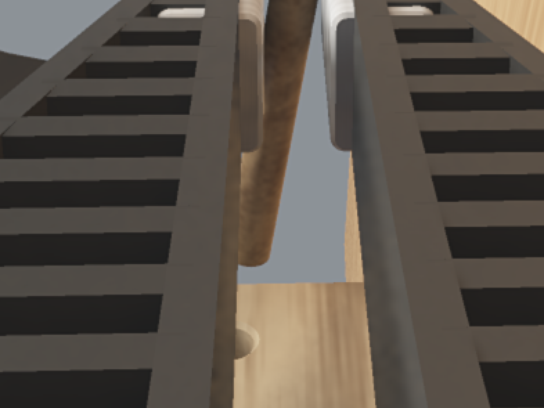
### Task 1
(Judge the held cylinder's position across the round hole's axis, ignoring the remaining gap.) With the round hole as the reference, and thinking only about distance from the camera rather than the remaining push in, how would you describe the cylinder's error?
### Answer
Further from the camera than the target

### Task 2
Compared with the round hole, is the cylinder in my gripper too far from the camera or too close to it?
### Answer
It's too far from the camera.

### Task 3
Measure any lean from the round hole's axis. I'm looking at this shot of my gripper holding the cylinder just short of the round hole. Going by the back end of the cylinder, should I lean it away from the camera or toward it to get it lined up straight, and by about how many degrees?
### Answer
Away from the camera, 6°

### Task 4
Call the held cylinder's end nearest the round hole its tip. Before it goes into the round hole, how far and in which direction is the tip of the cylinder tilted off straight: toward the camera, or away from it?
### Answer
6° away from the camera

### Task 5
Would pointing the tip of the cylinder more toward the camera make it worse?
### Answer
No

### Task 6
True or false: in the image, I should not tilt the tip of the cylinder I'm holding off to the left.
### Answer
True

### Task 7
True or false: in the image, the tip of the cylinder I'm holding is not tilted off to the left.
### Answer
False

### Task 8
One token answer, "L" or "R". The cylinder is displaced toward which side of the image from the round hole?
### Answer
R

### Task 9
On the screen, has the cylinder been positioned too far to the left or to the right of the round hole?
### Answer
It has been positioned too far to the right.
